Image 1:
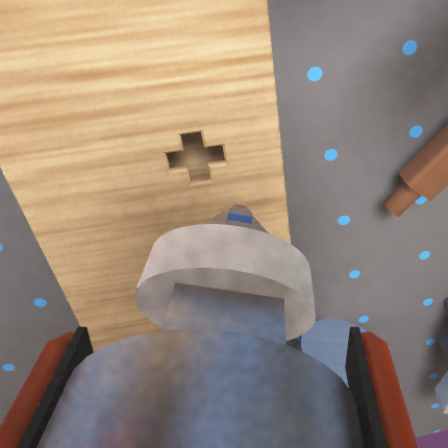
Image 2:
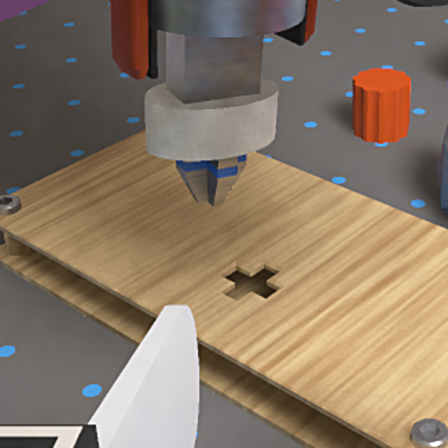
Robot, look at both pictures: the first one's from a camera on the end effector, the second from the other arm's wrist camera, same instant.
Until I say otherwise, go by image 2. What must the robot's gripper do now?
Tilt the gripped piece's tail end 7° to the left, pivoting on its tip. Twist it 17° anticlockwise, as seen from its tail end. Move the gripped piece 6.5 mm to the right and 5.9 mm further from the camera. Then slide it straight in.

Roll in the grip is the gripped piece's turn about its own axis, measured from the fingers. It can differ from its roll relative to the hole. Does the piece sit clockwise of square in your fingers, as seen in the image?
Yes

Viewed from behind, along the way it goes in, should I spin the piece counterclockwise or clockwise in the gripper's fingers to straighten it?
counterclockwise

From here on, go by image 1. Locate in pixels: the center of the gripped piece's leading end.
x=237, y=217

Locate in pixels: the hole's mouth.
x=195, y=159

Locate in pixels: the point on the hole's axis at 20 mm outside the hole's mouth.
x=191, y=211

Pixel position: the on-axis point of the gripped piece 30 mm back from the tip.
x=219, y=362

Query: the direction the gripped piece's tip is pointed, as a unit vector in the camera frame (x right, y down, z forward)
[-0.01, -0.44, 0.90]

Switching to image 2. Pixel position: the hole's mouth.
x=250, y=279

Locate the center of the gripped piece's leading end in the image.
x=210, y=199

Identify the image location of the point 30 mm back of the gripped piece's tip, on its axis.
x=215, y=45

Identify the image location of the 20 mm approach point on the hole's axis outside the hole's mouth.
x=243, y=198

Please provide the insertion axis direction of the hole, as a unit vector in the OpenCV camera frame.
[0.01, 0.77, 0.64]

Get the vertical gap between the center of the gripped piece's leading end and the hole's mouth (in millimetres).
24.0 mm

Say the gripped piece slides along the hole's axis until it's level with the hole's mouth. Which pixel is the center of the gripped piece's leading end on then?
x=221, y=298

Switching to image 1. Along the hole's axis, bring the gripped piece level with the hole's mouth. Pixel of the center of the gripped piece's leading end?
x=232, y=153
